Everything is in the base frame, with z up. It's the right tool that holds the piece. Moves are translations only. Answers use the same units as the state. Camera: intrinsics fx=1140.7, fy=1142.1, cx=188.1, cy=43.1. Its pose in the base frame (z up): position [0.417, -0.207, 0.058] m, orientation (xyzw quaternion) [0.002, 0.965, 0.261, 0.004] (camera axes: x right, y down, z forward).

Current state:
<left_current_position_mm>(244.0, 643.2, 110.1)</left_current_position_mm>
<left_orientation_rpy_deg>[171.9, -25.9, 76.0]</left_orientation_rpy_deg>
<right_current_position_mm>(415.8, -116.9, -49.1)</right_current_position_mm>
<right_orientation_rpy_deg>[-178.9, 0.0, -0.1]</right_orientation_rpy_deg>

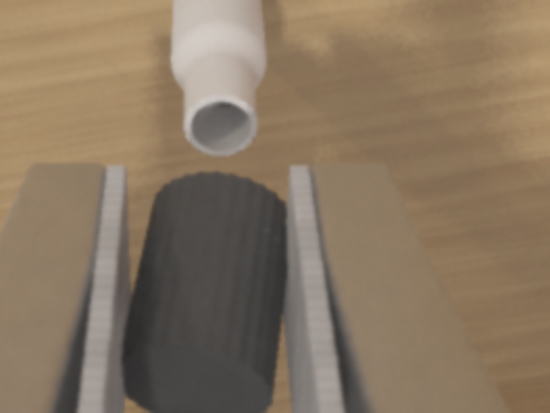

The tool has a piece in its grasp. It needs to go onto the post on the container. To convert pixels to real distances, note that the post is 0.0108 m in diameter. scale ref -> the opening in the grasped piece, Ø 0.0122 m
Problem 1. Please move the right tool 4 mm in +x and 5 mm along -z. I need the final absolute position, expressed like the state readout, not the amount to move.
(419.8, -116.9, -54.1)
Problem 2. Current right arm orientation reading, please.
[-178.9, 0.0, -0.1]
